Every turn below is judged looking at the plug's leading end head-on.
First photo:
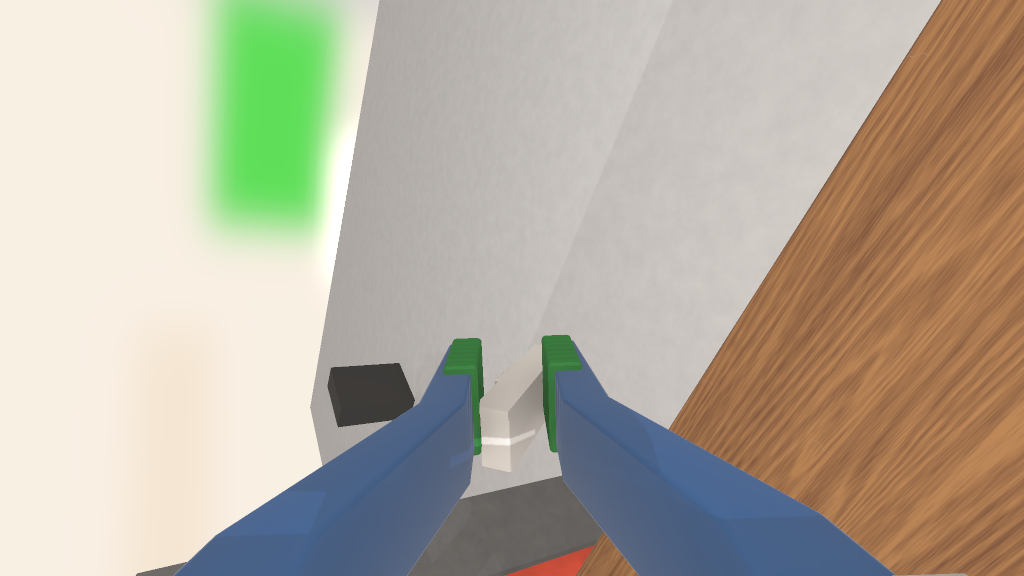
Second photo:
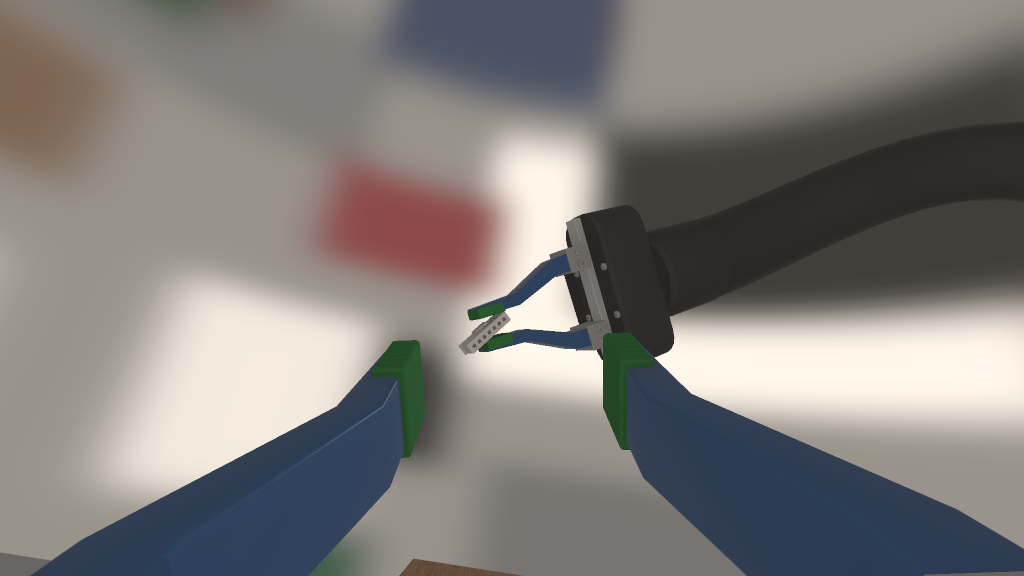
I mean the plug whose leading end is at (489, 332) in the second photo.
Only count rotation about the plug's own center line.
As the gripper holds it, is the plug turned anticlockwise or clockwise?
anticlockwise
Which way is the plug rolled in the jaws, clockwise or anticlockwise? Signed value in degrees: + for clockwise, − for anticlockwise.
-24
